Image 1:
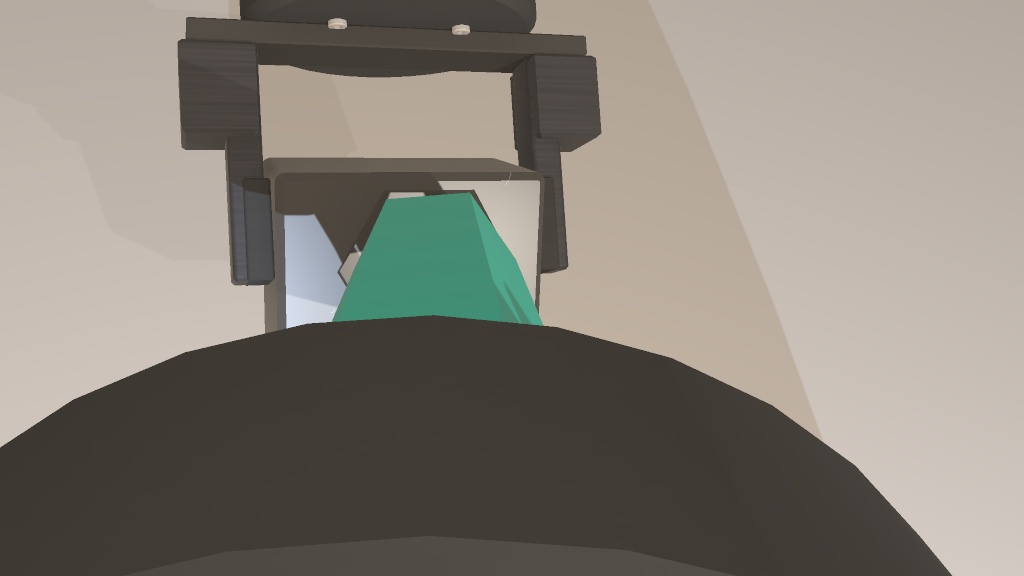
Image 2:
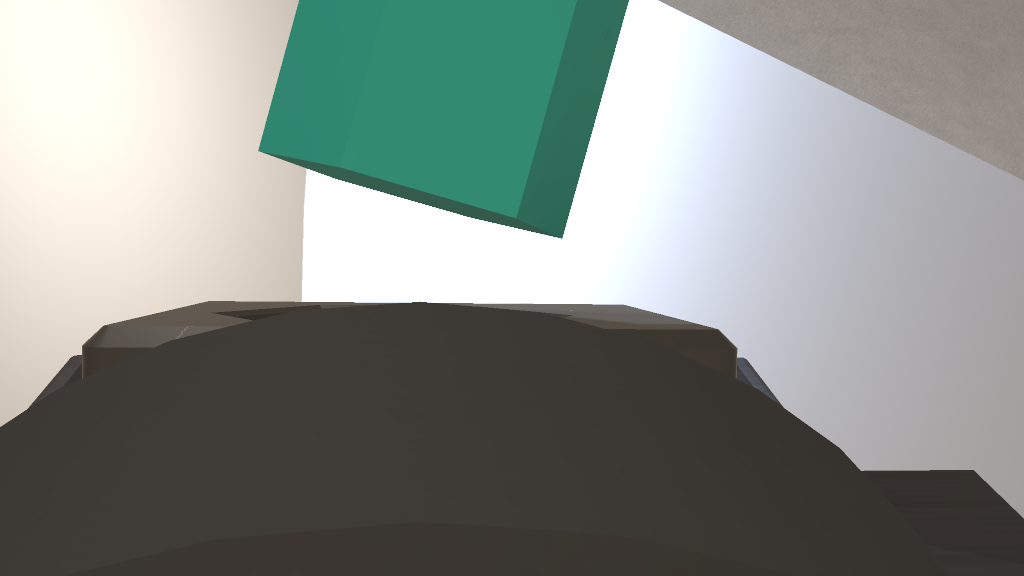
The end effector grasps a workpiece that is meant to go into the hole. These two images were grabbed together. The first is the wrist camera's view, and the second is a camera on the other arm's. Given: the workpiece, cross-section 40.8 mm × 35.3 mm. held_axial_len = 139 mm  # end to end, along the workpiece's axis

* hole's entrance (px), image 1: (428, 268)
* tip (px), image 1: (434, 266)
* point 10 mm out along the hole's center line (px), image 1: (438, 276)
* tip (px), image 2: (415, 196)
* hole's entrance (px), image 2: (395, 314)
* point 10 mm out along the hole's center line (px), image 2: (396, 239)
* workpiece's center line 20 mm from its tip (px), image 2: (456, 46)
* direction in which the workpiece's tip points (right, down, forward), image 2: [-0.27, 0.96, 0.02]
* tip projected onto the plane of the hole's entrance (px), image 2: (414, 316)
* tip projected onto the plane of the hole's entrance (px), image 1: (419, 254)
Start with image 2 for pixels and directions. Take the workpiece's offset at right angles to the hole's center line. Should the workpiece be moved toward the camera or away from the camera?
away from the camera
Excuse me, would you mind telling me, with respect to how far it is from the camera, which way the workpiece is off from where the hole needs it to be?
Too near the camera
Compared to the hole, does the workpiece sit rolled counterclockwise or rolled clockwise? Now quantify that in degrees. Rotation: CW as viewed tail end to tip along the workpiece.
counterclockwise, 6 degrees
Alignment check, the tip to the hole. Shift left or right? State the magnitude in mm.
left, 2 mm
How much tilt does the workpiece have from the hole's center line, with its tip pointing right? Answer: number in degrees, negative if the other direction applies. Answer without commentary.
-15
